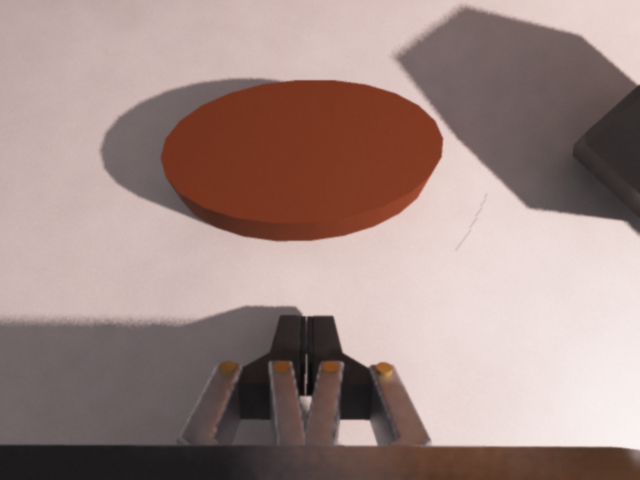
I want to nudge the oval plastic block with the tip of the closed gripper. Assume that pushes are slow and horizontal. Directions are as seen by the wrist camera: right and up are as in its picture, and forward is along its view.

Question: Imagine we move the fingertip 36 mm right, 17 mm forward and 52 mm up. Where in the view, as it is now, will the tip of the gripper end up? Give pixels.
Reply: [404, 184]

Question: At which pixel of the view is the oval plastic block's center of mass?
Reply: [304, 161]

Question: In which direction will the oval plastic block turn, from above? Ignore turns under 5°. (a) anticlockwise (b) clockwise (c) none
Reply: a
